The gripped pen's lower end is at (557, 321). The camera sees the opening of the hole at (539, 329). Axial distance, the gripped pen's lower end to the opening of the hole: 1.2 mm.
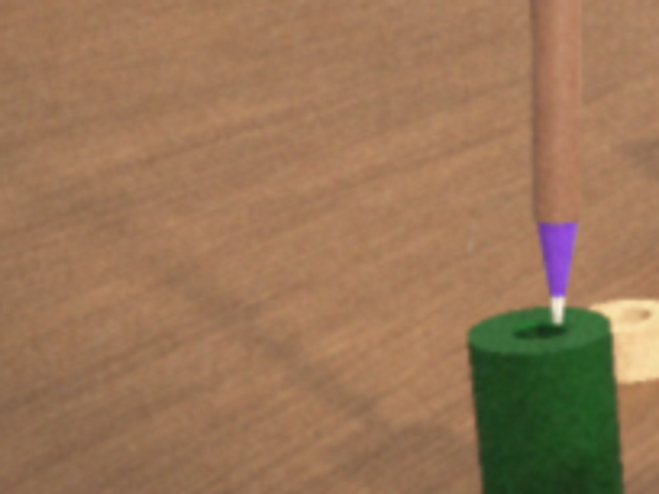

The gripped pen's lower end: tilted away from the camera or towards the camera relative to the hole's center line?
Towards
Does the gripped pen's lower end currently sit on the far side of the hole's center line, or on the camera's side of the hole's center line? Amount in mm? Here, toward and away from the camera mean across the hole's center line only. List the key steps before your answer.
Lower end at (557, 321), hole at (539, 329)
Gap along the axis ≈ 1.2 mm
Pushed straight in, it lands at (558, 328)
Its miss has a component of 1.2 px towards the camera
Scale that way ≈ 1.95 px/mm
Offset = 1.2 / 1.95 = 0.6 mm
Answer: 0.6 mm to the camera's side
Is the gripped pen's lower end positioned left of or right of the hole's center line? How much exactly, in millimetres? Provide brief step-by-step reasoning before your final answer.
Lower end at (557, 321), hole at (539, 329)
Gap along the axis ≈ 1.2 mm
Pushed straight in, it lands at (558, 328)
Its miss has a component of 18.5 px right
Scale that way ≈ 6.16 px/mm
Offset = 18.5 / 6.16 = 3.0 mm
Answer: 3.0 mm right
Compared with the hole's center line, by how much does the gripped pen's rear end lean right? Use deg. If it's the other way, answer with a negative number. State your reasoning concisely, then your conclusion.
Lower end at (557, 321)
30 mm back along its center line: (556, 140)
If it were straight, that would be at (542, 143)
The difference has a component of 14.2 px right
At about 6.31 px/mm, that's 14.2 / 6.31 = 2.3 mm
Its rear end leans asin(2.3 / 30) = 4° that way, so its lower end points left
Answer: +4
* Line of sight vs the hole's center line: 71 deg
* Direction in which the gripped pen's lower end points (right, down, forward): [-0.02, 0.98, 0.22]
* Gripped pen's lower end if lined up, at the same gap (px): (539, 322)
